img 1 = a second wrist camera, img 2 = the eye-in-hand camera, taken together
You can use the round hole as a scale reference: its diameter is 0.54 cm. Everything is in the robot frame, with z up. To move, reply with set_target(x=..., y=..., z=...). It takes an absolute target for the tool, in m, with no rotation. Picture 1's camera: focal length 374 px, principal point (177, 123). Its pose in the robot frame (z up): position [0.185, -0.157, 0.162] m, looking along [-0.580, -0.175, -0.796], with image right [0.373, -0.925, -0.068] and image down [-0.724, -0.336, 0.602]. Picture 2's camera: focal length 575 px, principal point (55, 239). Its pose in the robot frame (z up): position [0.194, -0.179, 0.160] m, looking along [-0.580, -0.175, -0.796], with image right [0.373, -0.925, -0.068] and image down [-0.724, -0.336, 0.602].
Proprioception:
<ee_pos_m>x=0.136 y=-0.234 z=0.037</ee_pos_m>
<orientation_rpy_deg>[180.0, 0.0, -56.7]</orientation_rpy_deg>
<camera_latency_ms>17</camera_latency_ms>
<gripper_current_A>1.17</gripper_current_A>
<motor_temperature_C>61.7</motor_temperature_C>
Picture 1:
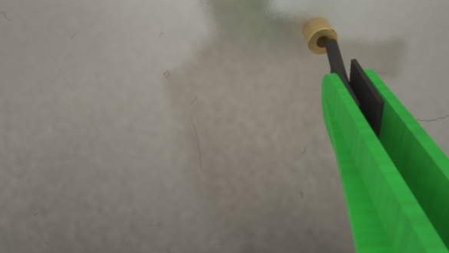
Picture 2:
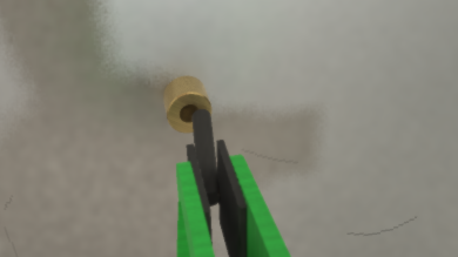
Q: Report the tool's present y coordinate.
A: -0.234
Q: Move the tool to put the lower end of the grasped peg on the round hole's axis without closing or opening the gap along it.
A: set_target(x=0.135, y=-0.231, z=0.037)
